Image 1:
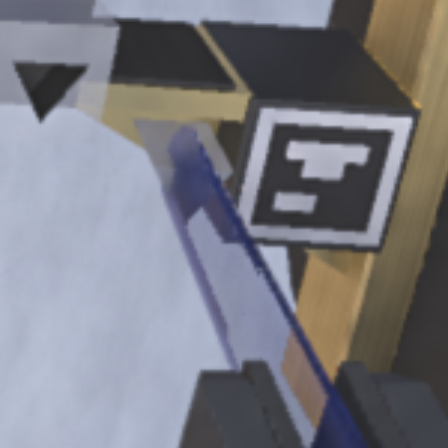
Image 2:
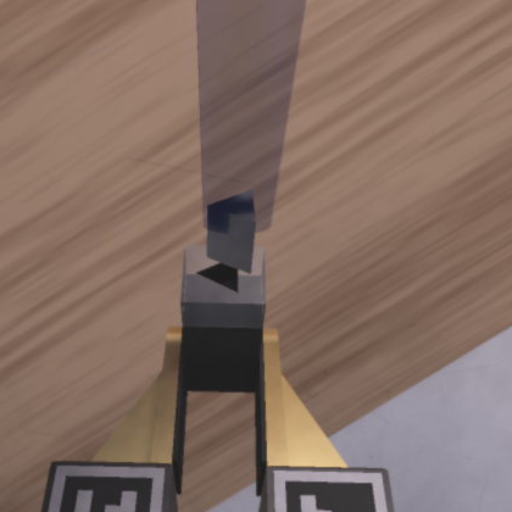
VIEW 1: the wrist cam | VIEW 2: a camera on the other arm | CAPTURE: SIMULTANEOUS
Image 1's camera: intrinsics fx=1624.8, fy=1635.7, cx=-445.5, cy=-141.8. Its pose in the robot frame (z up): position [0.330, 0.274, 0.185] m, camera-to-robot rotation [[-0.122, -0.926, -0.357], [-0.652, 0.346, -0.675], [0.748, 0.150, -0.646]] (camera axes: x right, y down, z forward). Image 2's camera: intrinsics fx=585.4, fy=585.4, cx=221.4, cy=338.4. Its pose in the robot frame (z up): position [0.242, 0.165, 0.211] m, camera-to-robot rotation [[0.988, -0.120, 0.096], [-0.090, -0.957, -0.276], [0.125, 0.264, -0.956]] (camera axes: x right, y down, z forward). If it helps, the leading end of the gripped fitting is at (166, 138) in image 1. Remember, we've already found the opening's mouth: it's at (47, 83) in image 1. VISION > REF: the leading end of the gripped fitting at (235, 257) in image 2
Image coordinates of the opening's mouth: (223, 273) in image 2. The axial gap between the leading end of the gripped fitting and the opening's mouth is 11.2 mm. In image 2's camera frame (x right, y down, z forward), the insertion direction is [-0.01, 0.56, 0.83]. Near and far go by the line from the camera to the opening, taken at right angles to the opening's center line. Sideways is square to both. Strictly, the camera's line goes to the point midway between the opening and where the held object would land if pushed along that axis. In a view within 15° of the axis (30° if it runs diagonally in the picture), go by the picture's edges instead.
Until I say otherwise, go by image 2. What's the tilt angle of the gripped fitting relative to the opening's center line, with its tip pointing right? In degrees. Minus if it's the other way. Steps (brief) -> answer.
Tip at (235, 257)
20 mm back along its center line: (244, 106)
If it were straight, that would be at (241, 118)
The difference has a component of 2.9 px right
At about 10.18 px/mm, that's 2.9 / 10.18 = 0.3 mm
Its back end leans asin(0.3 / 20) = 1° that way, so its tip points left
So: -1
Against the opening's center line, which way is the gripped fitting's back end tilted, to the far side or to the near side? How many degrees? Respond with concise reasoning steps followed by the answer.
Tip at (235, 257)
20 mm back along its center line: (244, 106)
If it were straight, that would be at (241, 118)
The difference has a component of 13.2 px to the far side
At about 6.22 px/mm, that's 13.2 / 6.22 = 2.1 mm
Its back end leans asin(2.1 / 20) = 6° that way, so its tip points to the near side
So: 6° to the far side
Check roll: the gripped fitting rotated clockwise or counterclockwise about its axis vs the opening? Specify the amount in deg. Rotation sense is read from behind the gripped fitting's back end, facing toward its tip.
3° counterclockwise
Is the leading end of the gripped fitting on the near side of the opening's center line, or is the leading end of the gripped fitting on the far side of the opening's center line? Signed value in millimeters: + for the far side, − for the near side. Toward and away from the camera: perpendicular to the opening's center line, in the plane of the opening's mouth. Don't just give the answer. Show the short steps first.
Image 2: tip at (235, 257), opening at (223, 273)
Image 1: tip at (166, 138), opening at (47, 83)
Let g be the gap along the axis, d the offset away from image 2's camera, and s the offset to the right in image 2
s ≈ 1.5 mm
In image 2 it looks 2.0 mm out along the axis: 0.65 g + 0.76 d - 0.01 s = 2.0
In image 1 it looks 8.3 mm out along the axis: 0.54 g - 0.47 d - 0.7 s = 8.3
Solving: g = 11.2 mm, d = -7.0 mm
So: -7.0
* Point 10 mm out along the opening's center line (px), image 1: (78, 140)
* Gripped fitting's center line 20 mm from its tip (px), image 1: (229, 274)
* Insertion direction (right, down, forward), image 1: [0.02, -0.36, 0.93]
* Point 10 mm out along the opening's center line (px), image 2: (225, 224)
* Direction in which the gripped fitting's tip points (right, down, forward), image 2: [-0.03, 0.64, 0.76]
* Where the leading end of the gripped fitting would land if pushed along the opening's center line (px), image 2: (232, 311)
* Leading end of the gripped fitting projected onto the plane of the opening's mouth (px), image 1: (125, 74)
